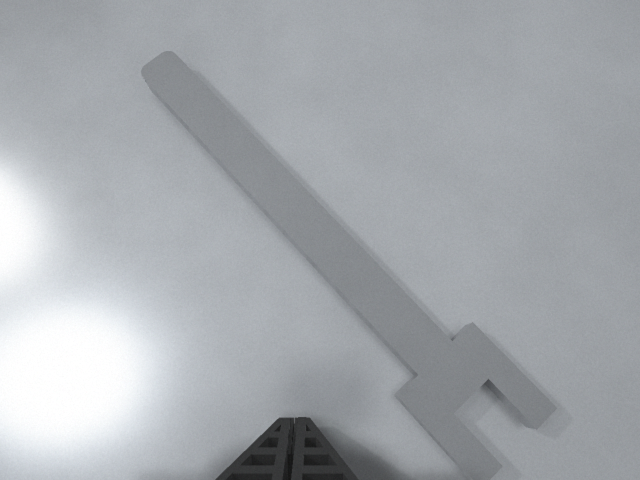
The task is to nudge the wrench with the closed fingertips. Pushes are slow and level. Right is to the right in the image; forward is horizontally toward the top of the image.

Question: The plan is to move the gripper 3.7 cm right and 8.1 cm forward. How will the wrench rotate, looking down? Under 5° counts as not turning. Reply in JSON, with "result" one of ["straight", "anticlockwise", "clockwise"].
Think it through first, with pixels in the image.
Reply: The push goes from (294, 435) to (401, 191).
In the image, it goes mostly up.
The center of mass is at (332, 252).
The push's line passes right of the center of mass.
Pushing up, right of the center of mass, turns it counterclockwise.
Answer: {"result": "anticlockwise"}
